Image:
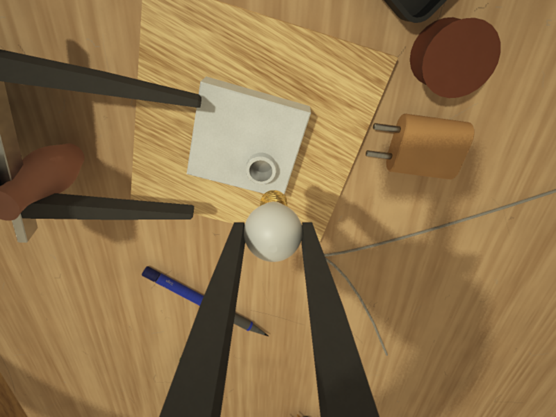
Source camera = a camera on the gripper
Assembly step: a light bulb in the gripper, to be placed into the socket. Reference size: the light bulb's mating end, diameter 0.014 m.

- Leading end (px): (273, 201)
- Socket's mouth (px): (260, 171)
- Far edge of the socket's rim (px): (259, 181)
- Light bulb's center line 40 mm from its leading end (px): (272, 245)
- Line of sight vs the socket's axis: 25.7°
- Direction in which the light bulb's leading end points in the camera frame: [0.00, -0.46, 0.89]
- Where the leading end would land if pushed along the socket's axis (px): (276, 163)
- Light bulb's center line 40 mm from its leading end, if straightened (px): (269, 250)

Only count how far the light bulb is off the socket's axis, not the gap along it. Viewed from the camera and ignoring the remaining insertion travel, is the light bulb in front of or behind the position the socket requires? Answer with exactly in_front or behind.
in_front

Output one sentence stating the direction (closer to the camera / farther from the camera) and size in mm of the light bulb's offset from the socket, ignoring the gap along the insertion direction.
The light bulb is 6.6 mm closer to the camera.

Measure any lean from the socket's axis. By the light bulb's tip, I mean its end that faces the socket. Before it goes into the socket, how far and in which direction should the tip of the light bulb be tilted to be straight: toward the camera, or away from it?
3.8° toward the camera
